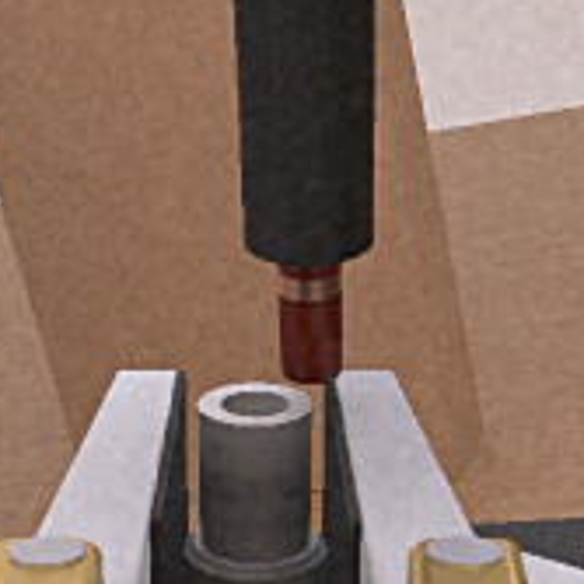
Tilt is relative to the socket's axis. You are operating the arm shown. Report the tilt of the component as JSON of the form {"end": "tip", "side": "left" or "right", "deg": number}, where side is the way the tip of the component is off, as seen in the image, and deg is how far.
{"end": "tip", "side": "right", "deg": 2.0}
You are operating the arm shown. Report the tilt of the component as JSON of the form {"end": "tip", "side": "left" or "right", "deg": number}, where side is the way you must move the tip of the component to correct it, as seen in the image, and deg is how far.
{"end": "tip", "side": "left", "deg": 2.0}
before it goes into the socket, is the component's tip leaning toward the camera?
no
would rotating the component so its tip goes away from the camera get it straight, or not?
no
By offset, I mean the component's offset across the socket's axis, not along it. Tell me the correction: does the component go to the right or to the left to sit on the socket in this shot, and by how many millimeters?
To the left, 4.9 millimeters
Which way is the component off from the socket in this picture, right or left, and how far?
Right, 4.9 mm
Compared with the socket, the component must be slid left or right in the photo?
Left
